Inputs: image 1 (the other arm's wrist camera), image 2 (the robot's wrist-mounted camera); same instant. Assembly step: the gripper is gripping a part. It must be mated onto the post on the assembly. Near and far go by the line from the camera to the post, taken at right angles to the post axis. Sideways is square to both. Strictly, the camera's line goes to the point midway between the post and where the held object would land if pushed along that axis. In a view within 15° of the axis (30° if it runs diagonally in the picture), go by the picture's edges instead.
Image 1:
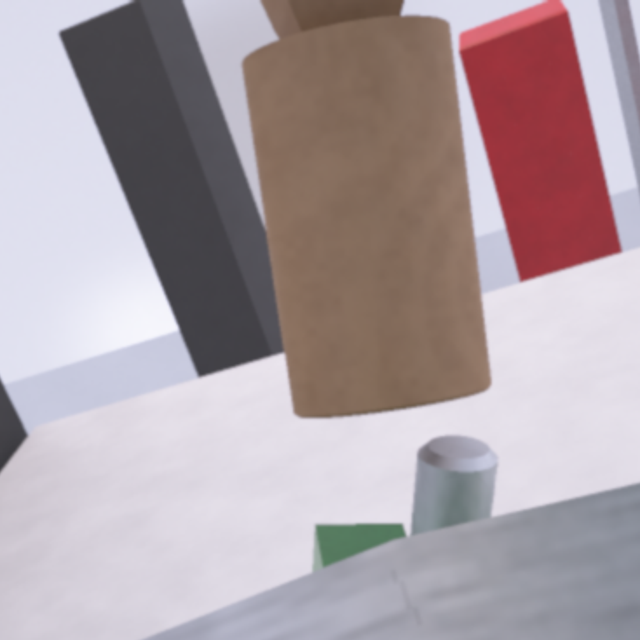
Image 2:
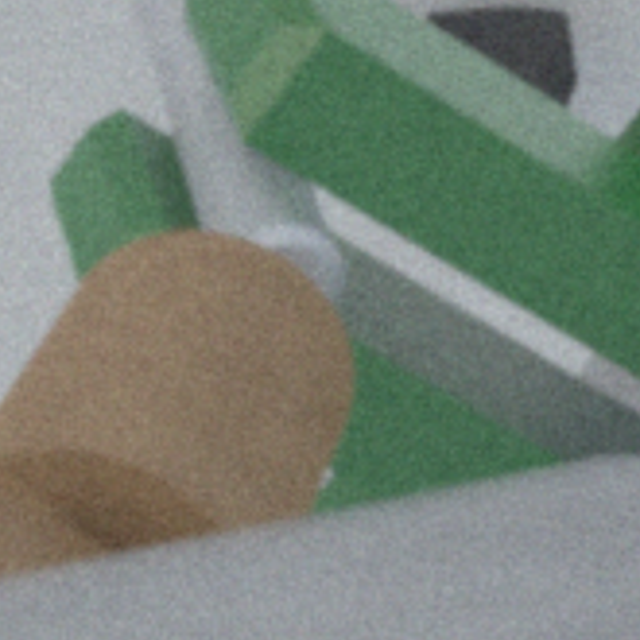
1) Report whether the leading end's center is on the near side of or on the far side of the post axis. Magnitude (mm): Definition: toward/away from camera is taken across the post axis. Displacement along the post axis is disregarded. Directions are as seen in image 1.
1 mm to the far side

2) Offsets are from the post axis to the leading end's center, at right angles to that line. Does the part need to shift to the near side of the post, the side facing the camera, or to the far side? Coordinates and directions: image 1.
near

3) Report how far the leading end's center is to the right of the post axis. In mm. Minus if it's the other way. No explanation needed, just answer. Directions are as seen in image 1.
-5

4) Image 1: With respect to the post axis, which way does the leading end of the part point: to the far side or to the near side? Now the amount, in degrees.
14.5 degrees to the near side

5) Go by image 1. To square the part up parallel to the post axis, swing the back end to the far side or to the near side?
near side

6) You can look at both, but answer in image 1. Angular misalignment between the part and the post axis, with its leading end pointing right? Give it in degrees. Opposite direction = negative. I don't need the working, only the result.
12.2

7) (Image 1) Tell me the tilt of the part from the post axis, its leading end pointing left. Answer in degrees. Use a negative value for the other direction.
-12.2
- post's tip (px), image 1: [458, 446]
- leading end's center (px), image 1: [392, 402]
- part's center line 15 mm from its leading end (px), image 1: [363, 185]
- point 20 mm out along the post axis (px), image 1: [488, 153]
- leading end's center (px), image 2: [202, 369]
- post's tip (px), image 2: [285, 286]
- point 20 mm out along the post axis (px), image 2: [358, 488]
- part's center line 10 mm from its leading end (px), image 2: [154, 459]
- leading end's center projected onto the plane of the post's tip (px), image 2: [195, 344]
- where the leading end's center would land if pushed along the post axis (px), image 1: [389, 437]

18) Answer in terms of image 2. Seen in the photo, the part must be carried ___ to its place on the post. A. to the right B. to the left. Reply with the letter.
A

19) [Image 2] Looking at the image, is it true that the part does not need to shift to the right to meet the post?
No

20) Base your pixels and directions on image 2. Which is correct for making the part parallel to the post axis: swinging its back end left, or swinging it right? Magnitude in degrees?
17.2 degrees right

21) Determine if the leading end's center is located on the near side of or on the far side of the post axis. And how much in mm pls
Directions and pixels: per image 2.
1 mm to the far side

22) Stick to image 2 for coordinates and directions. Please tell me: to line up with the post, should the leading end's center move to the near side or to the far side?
near side
